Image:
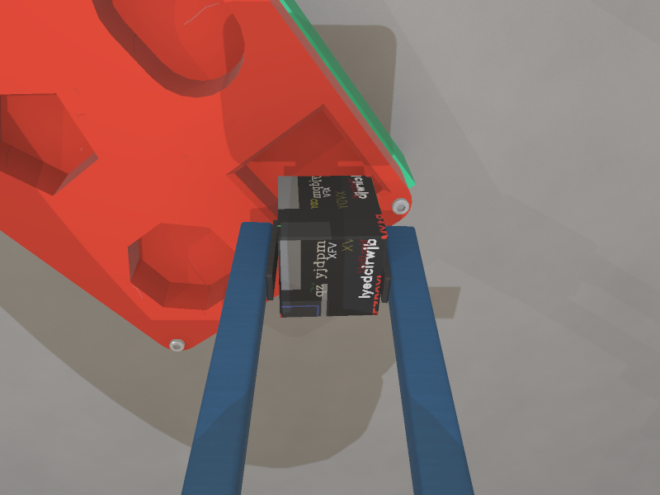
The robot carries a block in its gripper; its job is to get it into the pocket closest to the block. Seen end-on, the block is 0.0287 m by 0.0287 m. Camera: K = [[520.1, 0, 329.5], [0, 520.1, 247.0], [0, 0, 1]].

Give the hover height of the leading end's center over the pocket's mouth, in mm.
11 mm
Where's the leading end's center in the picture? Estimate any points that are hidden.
(323, 213)
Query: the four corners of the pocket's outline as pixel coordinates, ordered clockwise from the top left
(233, 175), (322, 111), (384, 192), (300, 245)
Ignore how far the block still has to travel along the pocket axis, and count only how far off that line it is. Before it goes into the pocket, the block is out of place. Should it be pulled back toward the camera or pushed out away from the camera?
Pulled back
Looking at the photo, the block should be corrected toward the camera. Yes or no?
Yes
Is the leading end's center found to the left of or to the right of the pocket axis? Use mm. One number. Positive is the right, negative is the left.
3
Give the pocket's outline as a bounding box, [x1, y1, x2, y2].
[233, 111, 384, 245]
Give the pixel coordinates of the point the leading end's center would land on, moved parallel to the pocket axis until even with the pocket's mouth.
(321, 196)
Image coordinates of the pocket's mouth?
(310, 184)
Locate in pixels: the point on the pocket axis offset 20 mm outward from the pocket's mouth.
(313, 216)
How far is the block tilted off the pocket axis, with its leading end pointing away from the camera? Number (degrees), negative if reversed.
-1
